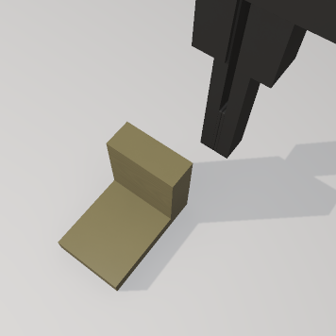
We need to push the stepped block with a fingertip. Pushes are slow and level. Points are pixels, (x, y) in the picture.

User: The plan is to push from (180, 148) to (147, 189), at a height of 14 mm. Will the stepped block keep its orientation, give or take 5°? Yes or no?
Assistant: Yes
